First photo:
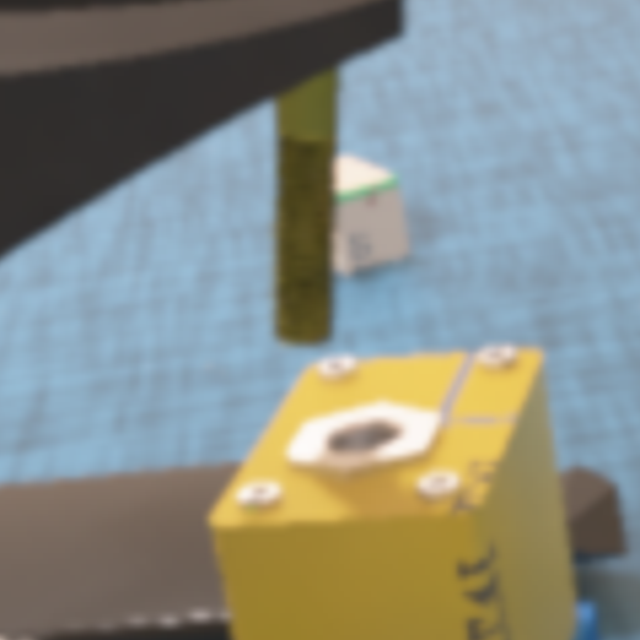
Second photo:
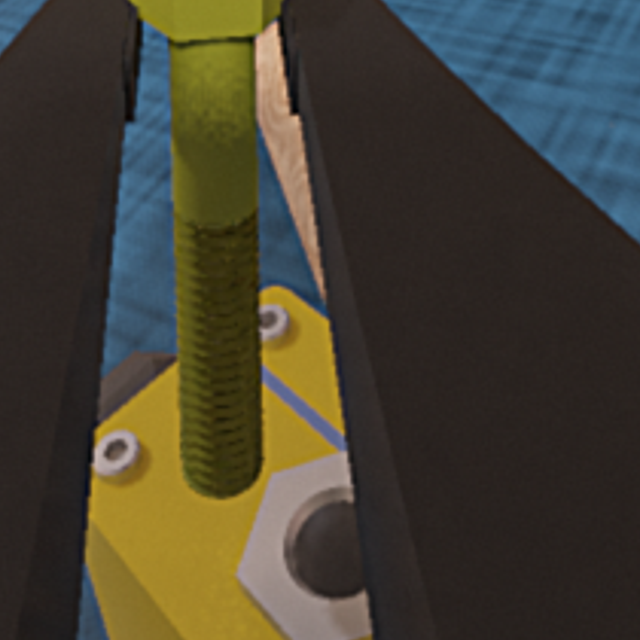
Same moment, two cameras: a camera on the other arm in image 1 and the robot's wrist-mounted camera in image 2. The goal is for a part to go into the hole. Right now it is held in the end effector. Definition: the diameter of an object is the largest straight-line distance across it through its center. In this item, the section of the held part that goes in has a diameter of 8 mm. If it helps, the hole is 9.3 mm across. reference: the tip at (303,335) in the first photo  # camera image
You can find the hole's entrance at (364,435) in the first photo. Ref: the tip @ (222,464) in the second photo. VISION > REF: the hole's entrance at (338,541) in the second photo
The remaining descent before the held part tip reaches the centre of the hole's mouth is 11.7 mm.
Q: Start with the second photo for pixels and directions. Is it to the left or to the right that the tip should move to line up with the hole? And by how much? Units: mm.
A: Right, 8.8 mm
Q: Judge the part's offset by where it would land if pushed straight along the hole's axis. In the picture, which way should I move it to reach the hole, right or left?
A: right
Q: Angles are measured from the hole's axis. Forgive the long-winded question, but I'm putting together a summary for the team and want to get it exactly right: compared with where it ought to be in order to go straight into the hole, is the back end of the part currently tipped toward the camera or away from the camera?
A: Away
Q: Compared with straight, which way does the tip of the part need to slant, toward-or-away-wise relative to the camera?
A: Away from the camera
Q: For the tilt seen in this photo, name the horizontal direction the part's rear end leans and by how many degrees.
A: Right, 11°
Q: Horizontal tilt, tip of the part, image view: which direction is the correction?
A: Right
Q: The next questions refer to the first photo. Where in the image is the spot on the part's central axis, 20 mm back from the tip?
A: (305,182)
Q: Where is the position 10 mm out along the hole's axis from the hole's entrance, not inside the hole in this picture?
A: (351,359)
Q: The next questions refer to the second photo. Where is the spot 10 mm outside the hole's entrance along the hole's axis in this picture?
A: (319,458)
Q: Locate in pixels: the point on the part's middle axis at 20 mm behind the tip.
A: (217,269)
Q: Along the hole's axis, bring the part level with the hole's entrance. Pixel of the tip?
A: (247,561)
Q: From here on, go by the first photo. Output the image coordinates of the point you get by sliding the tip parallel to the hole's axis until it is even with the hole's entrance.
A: (318,422)
